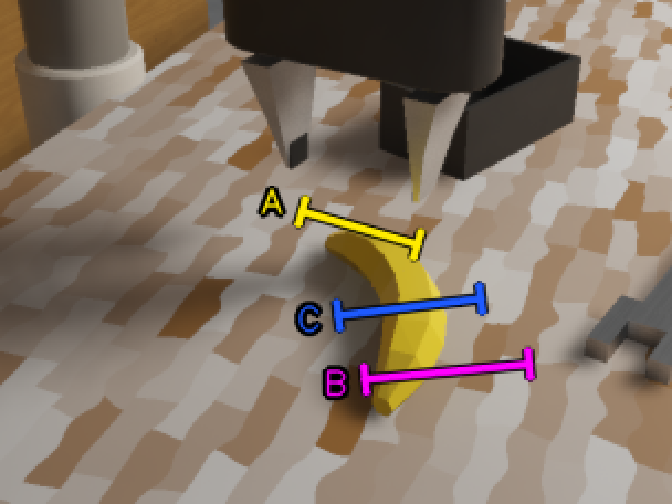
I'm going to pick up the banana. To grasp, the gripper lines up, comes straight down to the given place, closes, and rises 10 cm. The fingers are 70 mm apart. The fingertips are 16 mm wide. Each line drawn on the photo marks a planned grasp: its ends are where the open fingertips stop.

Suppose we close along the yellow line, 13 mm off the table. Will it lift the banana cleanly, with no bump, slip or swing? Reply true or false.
false
